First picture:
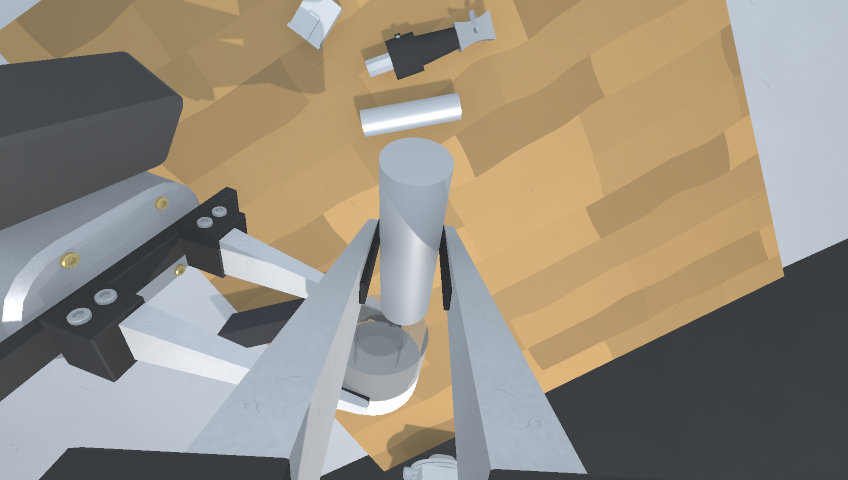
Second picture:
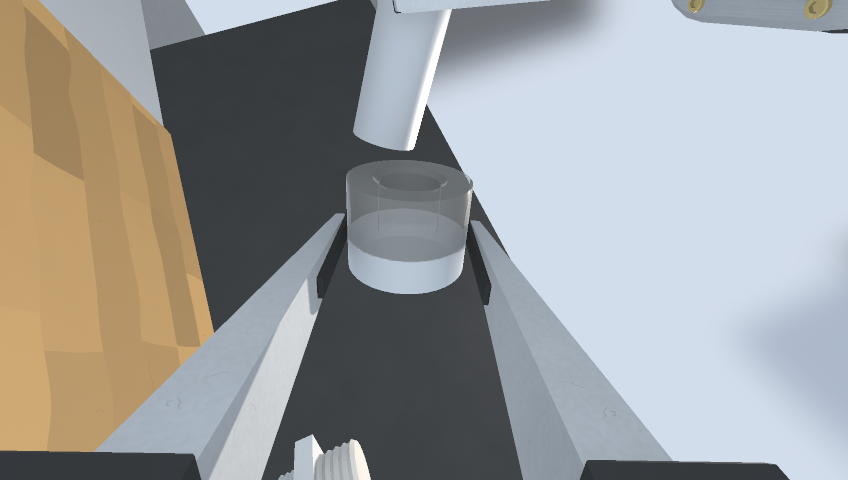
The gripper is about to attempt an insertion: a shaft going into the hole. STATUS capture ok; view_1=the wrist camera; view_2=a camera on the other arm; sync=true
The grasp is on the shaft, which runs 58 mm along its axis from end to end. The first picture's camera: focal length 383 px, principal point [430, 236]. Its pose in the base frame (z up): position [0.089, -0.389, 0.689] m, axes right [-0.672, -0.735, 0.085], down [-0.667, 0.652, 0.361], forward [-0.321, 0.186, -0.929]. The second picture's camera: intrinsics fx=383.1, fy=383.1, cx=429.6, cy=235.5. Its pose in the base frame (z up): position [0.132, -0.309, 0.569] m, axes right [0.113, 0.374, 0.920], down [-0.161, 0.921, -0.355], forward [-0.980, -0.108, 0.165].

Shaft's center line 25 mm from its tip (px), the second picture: [409, 28]
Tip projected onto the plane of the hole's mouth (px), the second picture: [383, 170]
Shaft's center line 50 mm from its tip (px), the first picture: [414, 188]

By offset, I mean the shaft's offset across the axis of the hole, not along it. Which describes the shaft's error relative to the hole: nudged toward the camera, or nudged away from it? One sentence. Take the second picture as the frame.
It's nudged away from the camera.

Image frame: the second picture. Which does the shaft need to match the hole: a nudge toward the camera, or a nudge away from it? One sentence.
It needs a nudge toward the camera.
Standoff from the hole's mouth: 8 mm
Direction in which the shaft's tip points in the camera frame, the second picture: [-0.28, 0.85, 0.45]
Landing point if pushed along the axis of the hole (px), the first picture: [401, 319]
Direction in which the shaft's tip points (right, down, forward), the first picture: [-0.09, 0.64, 0.76]

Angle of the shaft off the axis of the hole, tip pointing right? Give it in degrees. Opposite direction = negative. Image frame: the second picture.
-12.0

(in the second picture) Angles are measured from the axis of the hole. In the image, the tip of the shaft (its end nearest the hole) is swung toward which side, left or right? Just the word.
left

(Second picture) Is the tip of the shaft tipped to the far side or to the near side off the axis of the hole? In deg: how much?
Far side, 1.8°

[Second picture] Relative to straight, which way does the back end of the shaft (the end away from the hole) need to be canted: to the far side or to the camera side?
Far side
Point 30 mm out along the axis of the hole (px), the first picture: [390, 262]
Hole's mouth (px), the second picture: [410, 177]
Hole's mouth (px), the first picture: [380, 330]
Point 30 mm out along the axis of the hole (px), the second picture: [417, 42]
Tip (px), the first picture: [404, 303]
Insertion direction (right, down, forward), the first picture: [-0.17, 0.77, 0.61]
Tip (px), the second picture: [384, 138]

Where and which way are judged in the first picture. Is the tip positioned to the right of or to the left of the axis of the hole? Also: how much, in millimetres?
Right, 6 mm

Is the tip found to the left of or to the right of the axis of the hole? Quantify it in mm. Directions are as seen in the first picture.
Right, 6 mm
